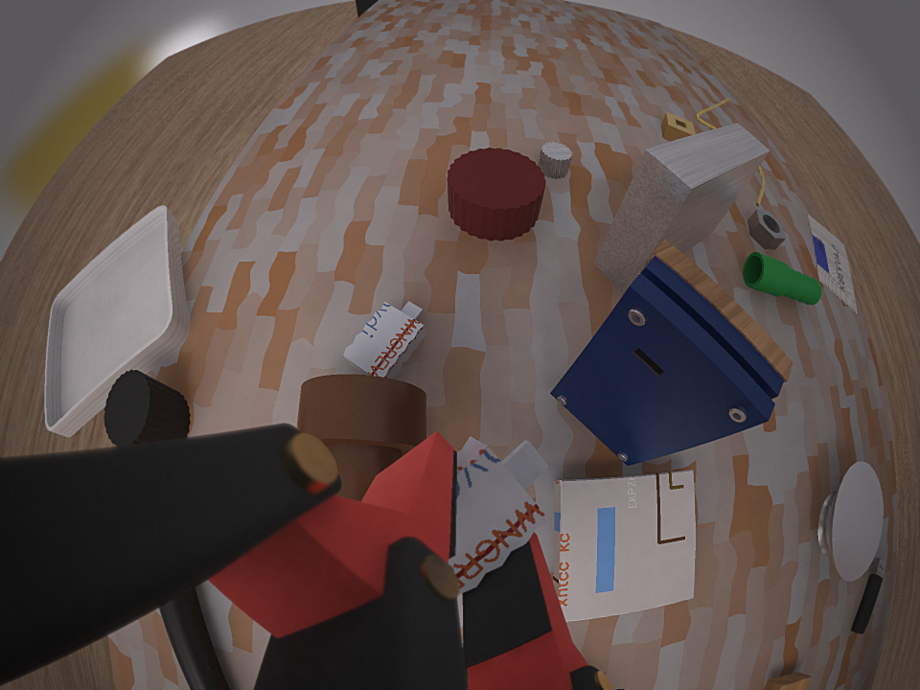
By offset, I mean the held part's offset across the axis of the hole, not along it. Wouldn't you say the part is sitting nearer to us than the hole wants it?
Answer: Yes
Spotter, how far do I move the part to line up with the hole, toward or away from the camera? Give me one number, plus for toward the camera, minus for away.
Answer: -4 mm
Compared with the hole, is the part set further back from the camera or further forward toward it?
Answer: Further forward
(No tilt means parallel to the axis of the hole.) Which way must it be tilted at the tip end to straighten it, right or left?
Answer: left
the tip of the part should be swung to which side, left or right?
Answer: left
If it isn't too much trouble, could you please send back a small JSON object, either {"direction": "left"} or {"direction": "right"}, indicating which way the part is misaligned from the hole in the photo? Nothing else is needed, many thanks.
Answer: {"direction": "left"}
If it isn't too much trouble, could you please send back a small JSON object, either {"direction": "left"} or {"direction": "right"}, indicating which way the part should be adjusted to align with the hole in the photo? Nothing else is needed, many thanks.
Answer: {"direction": "right"}
